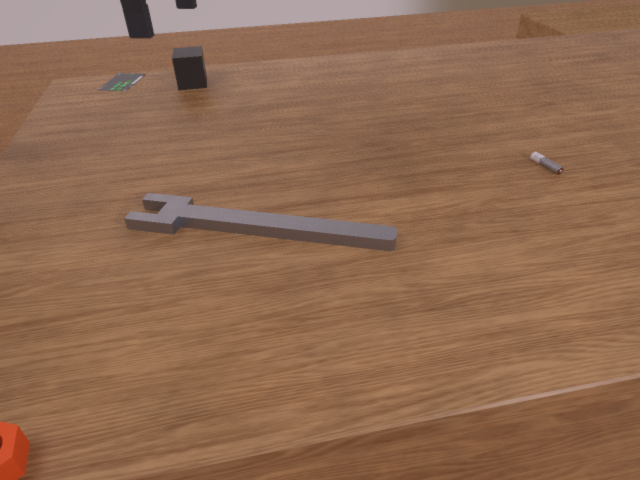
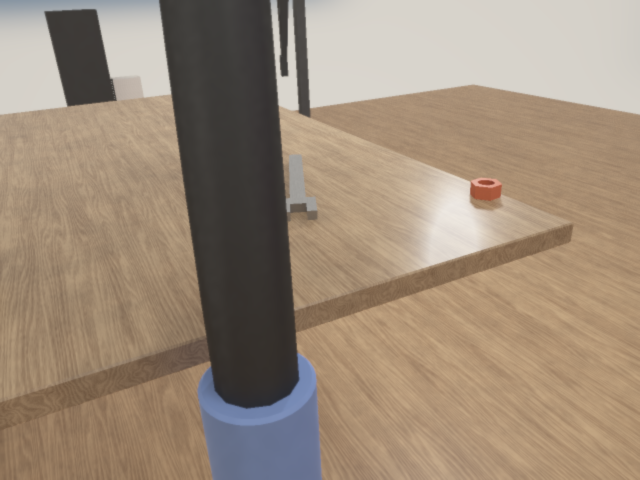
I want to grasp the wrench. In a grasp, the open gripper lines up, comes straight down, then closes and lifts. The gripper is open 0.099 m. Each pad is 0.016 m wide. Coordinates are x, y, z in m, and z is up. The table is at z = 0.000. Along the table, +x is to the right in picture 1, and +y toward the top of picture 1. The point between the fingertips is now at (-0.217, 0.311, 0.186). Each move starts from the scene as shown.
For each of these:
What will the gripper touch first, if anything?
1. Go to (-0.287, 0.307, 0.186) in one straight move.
Nothing
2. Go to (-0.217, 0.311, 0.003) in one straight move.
The wrench
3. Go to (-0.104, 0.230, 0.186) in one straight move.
Nothing
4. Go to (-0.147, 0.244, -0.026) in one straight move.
The table
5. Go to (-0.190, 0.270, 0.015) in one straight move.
Nothing
